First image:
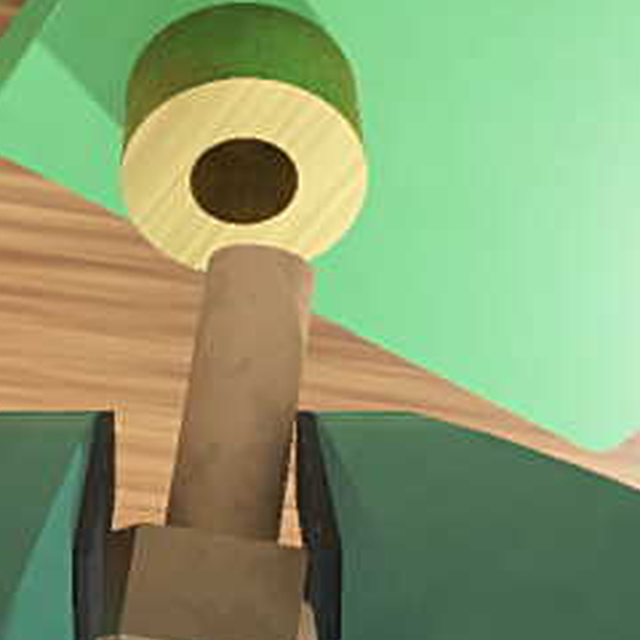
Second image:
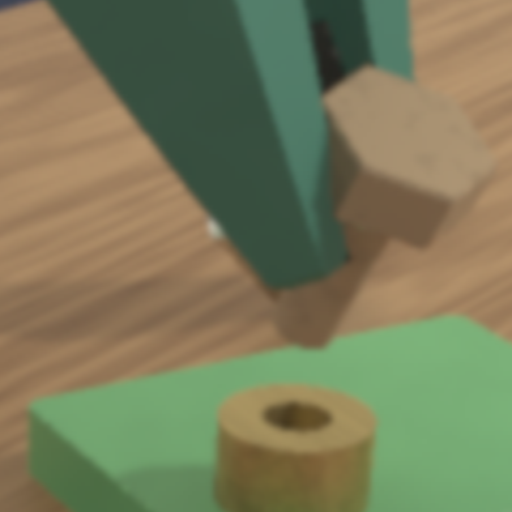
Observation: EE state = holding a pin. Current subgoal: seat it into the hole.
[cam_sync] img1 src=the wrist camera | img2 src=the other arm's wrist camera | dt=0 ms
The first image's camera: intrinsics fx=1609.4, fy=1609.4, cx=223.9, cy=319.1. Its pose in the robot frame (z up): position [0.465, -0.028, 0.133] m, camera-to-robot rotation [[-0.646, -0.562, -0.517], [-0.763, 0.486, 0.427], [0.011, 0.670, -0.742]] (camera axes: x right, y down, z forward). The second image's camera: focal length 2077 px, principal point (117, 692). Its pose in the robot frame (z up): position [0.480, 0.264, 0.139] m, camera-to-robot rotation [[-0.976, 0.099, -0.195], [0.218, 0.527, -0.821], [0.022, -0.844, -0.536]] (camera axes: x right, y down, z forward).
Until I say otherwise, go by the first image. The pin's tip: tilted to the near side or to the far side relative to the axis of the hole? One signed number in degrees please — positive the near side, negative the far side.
25

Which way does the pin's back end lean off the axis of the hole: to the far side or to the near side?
far side

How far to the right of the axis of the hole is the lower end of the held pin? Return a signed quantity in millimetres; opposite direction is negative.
1.2

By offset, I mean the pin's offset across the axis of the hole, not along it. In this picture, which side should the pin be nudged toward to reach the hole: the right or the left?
It should be nudged toward the left.

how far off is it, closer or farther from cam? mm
closer, 0.6 mm

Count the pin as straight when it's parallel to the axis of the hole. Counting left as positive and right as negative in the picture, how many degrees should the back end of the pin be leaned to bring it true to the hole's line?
-10°

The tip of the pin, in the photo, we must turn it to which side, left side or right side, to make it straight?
left
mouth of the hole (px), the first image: (244, 182)
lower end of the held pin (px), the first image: (262, 268)
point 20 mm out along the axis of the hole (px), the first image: (249, 341)
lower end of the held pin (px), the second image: (302, 326)
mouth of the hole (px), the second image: (297, 416)
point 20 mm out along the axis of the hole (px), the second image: (307, 273)
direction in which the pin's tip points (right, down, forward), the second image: [-0.32, 0.57, 0.76]
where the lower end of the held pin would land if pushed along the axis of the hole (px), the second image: (295, 412)
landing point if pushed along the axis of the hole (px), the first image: (257, 175)

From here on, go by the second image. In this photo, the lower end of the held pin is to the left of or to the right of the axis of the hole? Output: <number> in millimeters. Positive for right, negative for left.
-0.2
